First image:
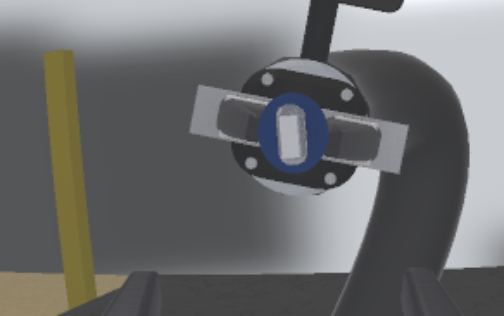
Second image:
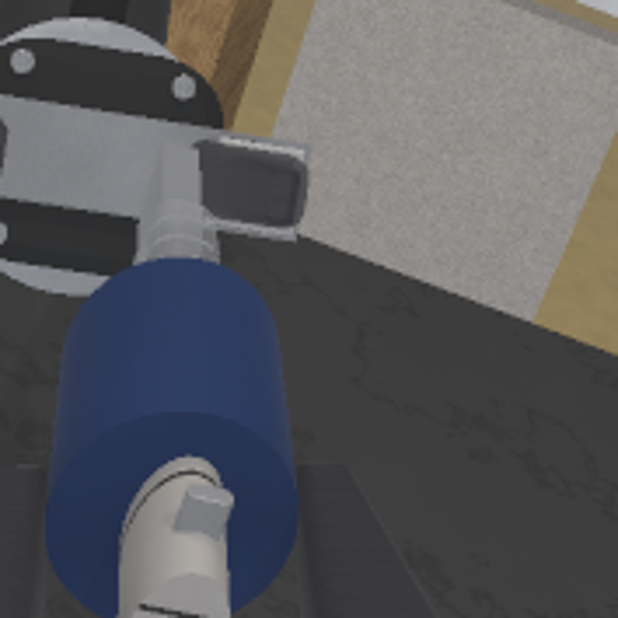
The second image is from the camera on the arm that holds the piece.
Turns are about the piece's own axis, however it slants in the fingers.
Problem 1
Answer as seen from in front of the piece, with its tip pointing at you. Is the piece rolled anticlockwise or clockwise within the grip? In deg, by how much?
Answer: Anticlockwise, 16 degrees
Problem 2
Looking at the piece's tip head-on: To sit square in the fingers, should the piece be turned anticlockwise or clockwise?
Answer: Clockwise
